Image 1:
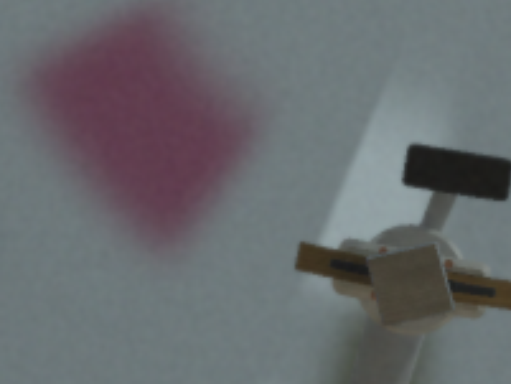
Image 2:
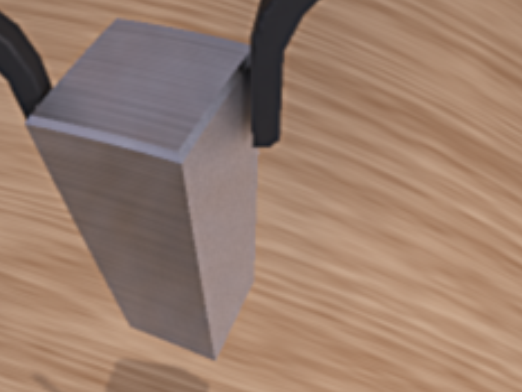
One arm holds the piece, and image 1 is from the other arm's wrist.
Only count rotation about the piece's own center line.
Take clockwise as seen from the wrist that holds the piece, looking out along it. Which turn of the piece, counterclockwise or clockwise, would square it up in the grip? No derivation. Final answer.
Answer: Counterclockwise
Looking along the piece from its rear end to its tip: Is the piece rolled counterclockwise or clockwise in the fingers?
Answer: Clockwise
